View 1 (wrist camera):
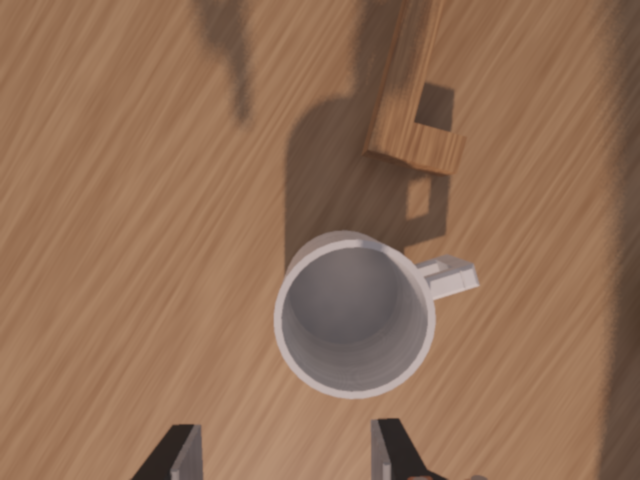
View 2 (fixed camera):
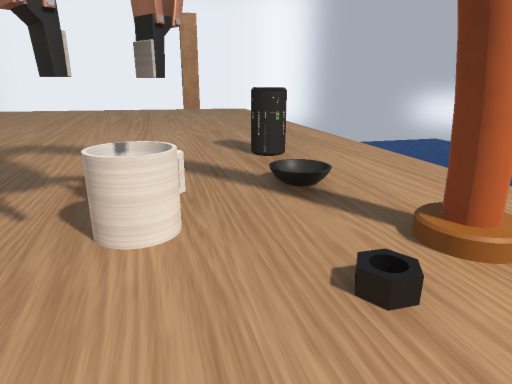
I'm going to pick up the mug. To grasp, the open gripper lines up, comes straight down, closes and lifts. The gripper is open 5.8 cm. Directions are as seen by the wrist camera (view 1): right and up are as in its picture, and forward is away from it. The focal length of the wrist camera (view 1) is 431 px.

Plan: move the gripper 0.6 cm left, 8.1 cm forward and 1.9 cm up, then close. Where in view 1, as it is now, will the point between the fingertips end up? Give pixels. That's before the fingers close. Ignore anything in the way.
(287, 343)

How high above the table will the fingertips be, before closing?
5.1 cm

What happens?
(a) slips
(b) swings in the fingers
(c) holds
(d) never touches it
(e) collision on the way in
c
